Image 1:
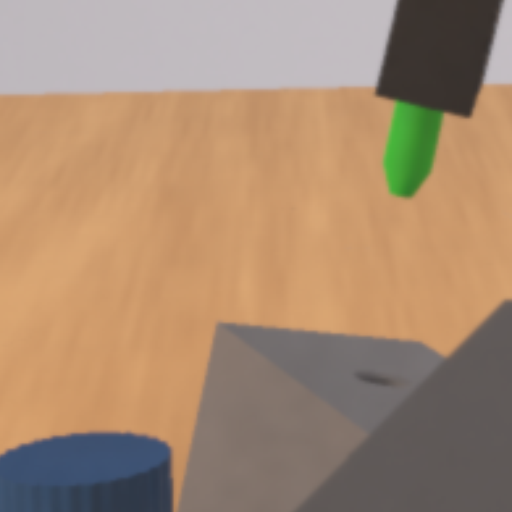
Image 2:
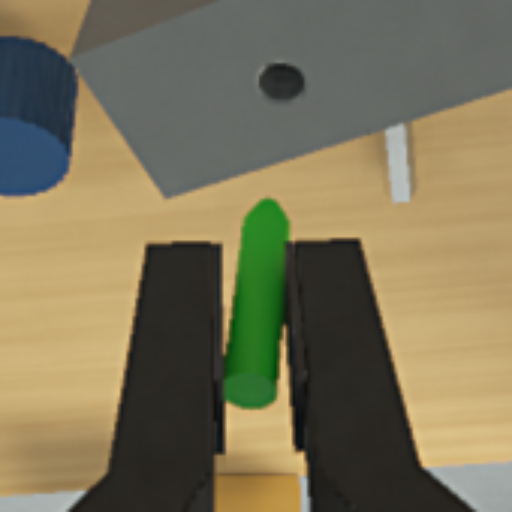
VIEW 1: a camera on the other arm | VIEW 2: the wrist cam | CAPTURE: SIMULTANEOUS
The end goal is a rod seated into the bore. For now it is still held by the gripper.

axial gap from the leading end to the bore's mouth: 21.5 mm
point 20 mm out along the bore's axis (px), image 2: (271, 182)
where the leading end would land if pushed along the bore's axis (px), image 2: (279, 99)
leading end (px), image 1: (401, 195)
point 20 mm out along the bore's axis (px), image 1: (419, 212)
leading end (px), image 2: (268, 206)
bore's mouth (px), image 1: (383, 379)
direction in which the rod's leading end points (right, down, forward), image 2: [0.09, -0.64, 0.76]

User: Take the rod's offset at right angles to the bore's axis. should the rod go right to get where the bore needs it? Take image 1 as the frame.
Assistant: yes

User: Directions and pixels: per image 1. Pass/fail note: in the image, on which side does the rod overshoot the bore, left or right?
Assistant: Left
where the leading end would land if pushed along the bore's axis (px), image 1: (362, 375)
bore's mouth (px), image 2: (281, 84)
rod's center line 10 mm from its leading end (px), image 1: (418, 112)

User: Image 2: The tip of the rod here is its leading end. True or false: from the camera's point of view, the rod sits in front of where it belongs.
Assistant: False

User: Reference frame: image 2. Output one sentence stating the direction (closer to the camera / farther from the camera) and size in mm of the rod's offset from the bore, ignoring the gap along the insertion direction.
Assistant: The rod is 2.4 mm farther from the camera.
